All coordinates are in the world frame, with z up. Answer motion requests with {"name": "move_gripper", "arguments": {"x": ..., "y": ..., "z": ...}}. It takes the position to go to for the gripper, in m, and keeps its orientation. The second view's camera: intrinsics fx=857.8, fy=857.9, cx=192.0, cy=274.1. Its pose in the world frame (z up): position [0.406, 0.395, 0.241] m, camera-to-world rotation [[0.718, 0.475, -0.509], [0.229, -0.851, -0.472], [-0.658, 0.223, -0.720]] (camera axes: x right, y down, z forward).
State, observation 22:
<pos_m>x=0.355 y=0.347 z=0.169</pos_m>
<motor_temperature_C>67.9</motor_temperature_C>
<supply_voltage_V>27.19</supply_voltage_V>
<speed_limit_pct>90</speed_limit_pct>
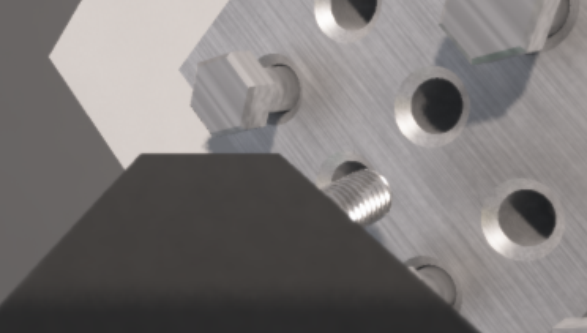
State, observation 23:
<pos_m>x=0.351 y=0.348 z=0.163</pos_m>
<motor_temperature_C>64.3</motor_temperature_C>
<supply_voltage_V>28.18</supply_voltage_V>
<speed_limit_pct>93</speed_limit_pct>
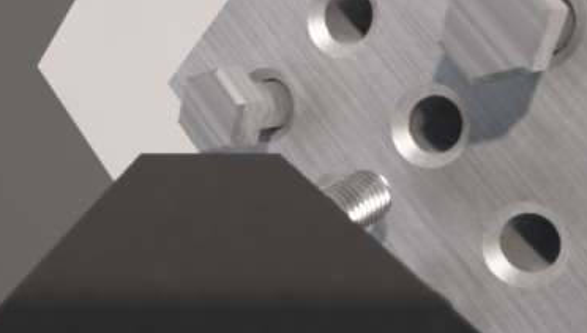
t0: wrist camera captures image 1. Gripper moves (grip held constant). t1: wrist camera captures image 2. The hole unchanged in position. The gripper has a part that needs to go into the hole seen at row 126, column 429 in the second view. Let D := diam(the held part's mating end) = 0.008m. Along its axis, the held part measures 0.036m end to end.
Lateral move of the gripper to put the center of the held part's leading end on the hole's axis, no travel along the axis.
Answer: {"name": "move_gripper", "arguments": {"x": 0.352, "y": 0.358, "z": 0.163}}
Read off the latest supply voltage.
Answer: 28.18 V
